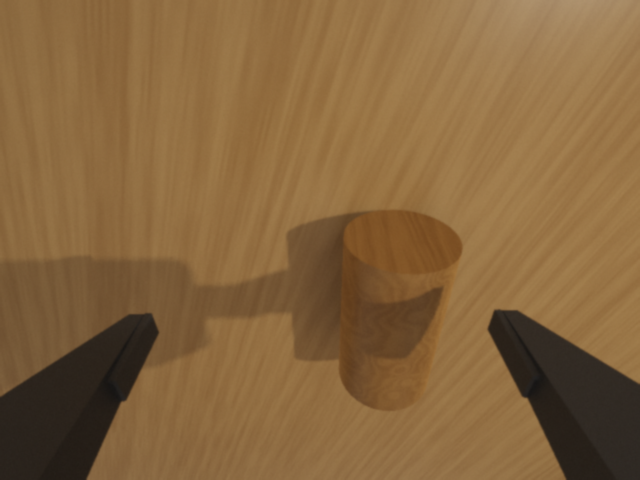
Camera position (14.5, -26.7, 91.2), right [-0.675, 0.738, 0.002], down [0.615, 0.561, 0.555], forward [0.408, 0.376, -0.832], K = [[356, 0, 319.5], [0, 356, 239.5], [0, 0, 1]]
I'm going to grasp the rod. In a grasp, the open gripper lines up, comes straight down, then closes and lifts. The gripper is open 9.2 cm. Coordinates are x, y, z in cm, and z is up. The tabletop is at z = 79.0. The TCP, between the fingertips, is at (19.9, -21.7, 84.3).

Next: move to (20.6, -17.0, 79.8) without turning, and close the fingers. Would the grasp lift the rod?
Yes.
